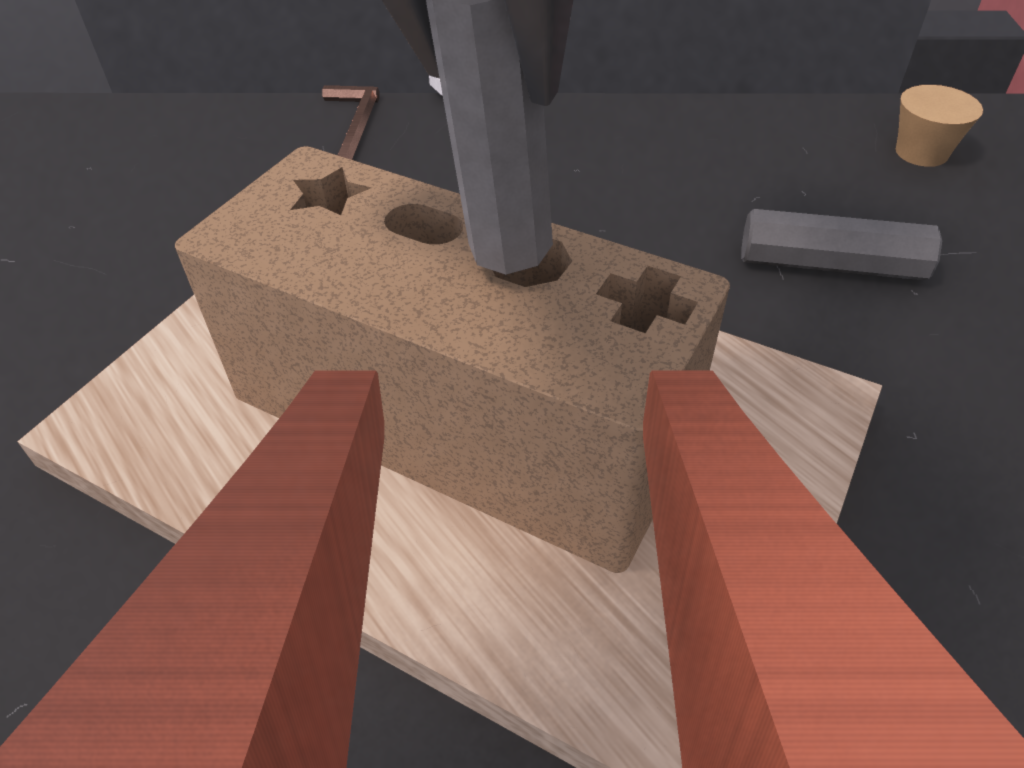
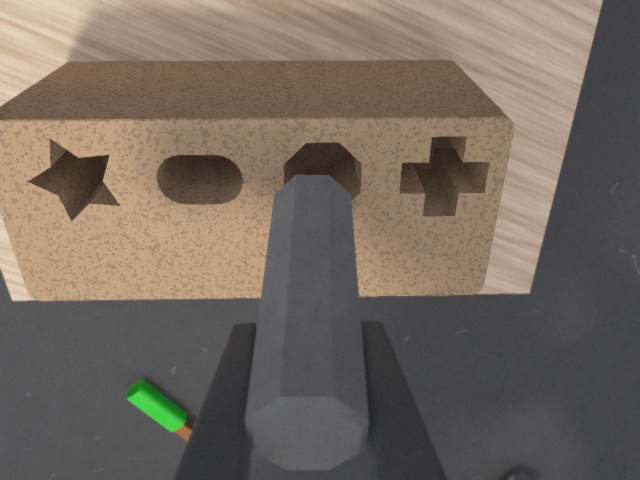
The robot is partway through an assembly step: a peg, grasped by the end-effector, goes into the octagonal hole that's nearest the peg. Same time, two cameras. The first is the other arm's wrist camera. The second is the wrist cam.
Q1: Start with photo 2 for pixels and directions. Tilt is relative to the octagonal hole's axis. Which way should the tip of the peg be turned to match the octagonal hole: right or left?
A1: Left

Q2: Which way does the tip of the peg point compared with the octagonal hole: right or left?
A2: Right

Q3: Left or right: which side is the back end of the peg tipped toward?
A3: Left

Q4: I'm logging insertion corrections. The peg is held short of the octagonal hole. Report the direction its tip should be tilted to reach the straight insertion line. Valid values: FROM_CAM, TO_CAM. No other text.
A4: FROM_CAM

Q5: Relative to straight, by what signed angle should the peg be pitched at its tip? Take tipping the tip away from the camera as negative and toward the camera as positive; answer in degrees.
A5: -5.7°

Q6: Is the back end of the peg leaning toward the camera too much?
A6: No

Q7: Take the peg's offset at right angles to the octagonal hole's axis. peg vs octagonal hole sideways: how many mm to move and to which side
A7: 3.2 mm, right

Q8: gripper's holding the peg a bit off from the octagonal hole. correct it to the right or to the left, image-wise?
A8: to the right

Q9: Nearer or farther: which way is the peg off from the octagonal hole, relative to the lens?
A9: Farther

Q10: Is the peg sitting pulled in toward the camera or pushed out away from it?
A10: Pushed out away from the camera, 4.9 mm.

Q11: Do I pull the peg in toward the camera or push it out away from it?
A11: Pull it in toward the camera, 4.9 mm.
